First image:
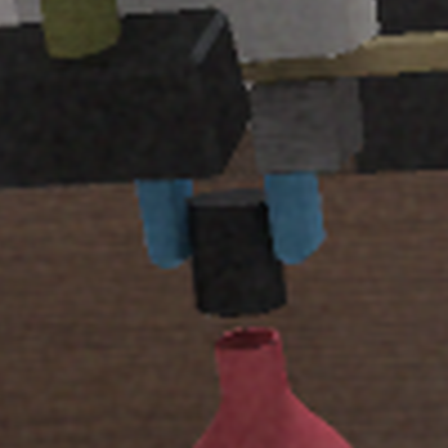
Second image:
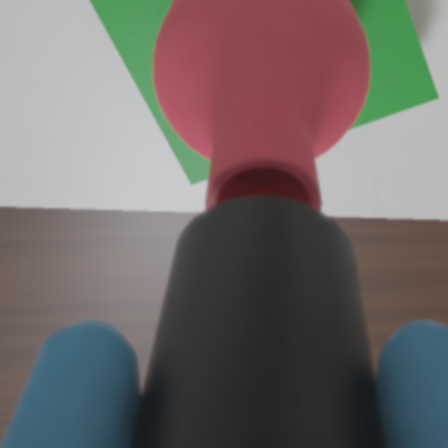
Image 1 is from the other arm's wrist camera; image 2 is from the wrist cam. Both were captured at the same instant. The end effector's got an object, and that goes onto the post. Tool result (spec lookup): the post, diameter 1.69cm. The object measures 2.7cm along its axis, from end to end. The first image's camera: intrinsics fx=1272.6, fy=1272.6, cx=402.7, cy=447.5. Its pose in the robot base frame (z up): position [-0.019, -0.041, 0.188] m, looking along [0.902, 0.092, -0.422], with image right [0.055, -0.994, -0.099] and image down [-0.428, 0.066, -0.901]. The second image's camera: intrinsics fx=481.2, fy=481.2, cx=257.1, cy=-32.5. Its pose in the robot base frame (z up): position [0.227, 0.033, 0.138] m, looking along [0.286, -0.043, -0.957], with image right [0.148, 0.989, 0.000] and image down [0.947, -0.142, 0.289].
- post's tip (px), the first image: (246, 338)
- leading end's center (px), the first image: (241, 305)
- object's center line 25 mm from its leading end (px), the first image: (232, 204)
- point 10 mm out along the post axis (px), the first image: (240, 301)
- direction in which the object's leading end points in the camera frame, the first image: [0.04, 0.93, 0.37]
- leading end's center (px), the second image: (264, 263)
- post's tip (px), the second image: (263, 207)
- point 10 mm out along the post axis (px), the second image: (264, 269)
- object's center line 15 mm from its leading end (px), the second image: (259, 407)
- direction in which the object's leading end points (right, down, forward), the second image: [0.05, -0.36, 0.93]
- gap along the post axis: 8.9 mm
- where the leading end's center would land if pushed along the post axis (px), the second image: (263, 208)
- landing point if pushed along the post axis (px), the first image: (246, 338)

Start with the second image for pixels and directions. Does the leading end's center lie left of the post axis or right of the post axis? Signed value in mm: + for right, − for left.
0.0

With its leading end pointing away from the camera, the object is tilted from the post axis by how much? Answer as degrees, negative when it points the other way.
-4

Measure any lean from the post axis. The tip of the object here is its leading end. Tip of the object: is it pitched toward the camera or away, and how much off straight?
Toward, 4°

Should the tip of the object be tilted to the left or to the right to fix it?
The tip should be tilted to the left.

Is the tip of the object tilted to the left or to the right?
The tip is tilted to the right.

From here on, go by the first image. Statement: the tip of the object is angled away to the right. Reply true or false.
false
